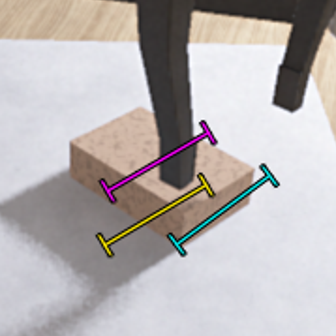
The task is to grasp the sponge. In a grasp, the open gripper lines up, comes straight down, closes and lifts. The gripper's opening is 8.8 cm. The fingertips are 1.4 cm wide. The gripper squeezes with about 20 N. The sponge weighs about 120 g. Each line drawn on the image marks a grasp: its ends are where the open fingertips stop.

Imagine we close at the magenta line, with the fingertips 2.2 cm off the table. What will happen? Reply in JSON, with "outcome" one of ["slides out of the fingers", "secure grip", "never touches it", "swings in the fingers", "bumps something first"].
{"outcome": "secure grip"}
